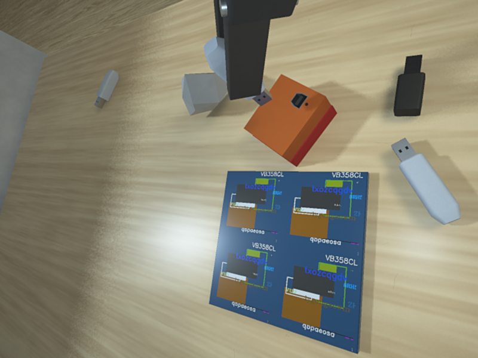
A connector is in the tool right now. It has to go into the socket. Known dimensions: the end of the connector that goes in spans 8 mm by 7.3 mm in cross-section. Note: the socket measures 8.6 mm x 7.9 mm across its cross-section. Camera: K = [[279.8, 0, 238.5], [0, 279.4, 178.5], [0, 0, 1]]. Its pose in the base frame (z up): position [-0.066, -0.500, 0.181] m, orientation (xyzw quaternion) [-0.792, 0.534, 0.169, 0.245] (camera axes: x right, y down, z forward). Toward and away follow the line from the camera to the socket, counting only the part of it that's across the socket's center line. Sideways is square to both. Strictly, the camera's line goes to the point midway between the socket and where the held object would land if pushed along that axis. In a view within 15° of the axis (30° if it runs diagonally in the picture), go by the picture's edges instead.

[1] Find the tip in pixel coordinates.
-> (265, 98)

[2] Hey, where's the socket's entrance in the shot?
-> (298, 99)

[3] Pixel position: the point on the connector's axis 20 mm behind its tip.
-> (246, 80)

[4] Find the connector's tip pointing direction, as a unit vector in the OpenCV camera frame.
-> [0.59, 0.27, 0.76]

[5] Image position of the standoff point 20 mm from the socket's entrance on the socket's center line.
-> (286, 84)

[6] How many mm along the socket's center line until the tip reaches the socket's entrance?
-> 20.3 mm

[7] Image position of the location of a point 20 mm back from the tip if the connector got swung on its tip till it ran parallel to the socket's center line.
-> (248, 81)

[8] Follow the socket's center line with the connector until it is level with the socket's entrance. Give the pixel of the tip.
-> (279, 112)

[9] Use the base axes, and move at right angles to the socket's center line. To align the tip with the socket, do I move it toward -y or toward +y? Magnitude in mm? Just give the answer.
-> 9.5 mm -y

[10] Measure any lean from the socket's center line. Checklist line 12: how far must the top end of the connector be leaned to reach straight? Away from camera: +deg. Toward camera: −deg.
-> -6°

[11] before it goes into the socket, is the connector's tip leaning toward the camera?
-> yes

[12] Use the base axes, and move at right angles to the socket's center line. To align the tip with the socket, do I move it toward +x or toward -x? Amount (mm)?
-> 10.2 mm +x

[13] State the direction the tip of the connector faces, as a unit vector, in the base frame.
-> [-0.04, -0.10, -0.99]

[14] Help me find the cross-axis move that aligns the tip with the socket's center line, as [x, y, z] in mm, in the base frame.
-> [10.2, -9.5, 0.0]

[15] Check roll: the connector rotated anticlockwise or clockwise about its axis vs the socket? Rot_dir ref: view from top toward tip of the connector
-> Clockwise

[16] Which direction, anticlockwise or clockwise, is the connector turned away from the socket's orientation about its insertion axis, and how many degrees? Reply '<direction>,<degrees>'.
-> clockwise,33

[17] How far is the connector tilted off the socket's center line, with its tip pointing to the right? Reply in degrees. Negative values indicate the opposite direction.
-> 1

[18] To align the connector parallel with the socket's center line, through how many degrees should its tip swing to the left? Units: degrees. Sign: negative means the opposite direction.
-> 1

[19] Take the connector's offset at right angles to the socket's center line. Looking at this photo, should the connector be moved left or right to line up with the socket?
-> It should be moved right.

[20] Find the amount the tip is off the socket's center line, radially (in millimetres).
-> 13.9
